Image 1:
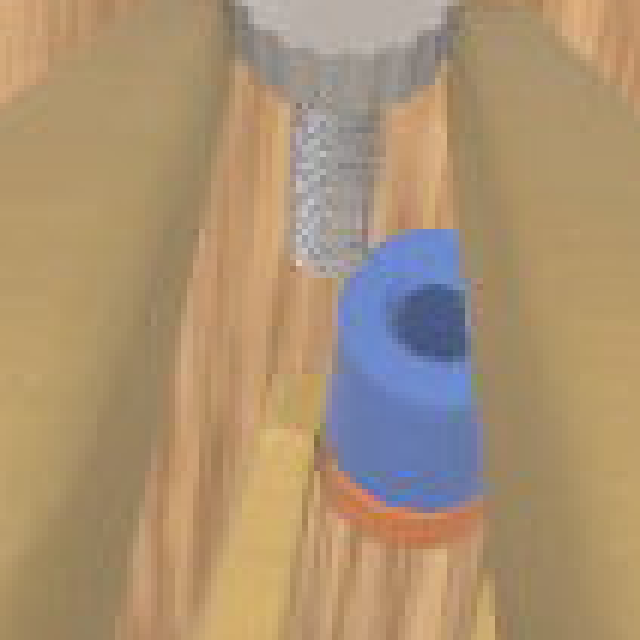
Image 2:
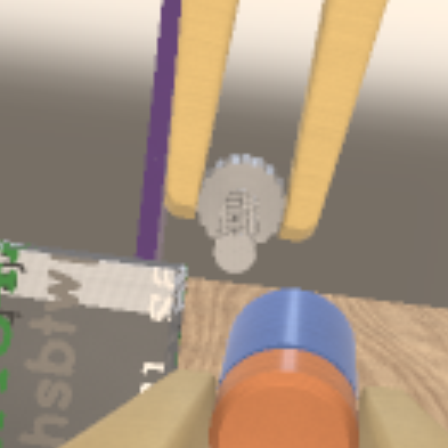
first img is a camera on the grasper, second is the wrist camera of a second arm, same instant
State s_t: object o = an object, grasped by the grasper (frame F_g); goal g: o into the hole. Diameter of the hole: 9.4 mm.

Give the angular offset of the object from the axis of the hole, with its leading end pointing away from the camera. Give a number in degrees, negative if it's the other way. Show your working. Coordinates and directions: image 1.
If it were straight, the object would be seen about 34° from end-on
It's seen about 35° from end-on
Its rear end leans 35 - 34 = 1° farther from the camera, so its leading end points closer to the camera
=> -1
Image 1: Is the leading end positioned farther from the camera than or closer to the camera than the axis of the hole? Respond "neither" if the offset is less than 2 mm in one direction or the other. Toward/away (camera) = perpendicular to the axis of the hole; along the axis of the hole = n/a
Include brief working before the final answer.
Image 1: leading end at (328, 245), hole at (440, 315)
Image 2: leading end at (234, 254), hole at (291, 348)
Let g be the gap along the axis, d the offset away from image 1's camera, and s the offset to the right in image 1
s ≈ -12.3 mm
In image 1 it looks 4.0 mm out along the axis: 0.54 g + 0.84 d + 0.04 s = 4.0
In image 2 it looks 16.6 mm out along the axis: 0.4 g - 0.92 d - 0.03 s = 16.6
Solving: g = 21.3 mm, d = -8.4 mm
=> closer
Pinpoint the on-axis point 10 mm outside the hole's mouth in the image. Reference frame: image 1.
(452, 262)
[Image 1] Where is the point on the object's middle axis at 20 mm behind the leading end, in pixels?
(336, 115)
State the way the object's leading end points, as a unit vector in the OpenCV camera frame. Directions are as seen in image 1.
[0.00, 0.67, 0.74]
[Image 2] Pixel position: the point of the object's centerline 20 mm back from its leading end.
(238, 222)
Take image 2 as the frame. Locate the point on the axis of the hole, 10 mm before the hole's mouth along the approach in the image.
(293, 326)
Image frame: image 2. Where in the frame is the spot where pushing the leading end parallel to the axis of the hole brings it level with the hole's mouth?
(224, 295)
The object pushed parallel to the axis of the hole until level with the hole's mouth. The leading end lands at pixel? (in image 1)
(313, 361)
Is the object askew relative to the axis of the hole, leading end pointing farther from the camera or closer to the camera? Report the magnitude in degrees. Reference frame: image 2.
0°
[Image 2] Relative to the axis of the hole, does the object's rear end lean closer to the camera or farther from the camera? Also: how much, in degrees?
0°
